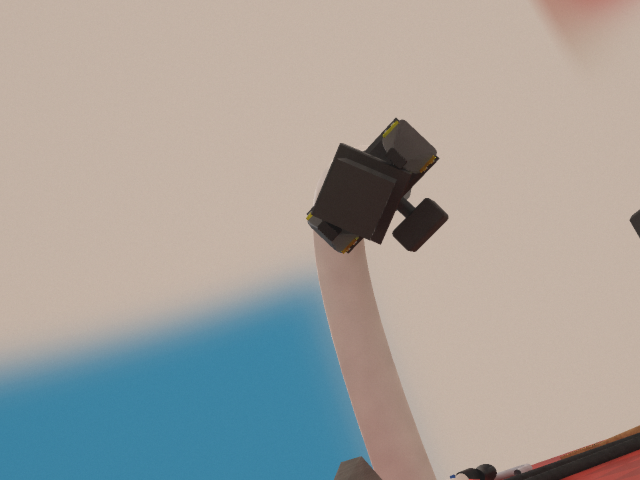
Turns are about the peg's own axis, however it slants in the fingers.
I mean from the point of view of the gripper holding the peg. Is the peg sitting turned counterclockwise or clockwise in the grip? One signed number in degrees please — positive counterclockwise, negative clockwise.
-20
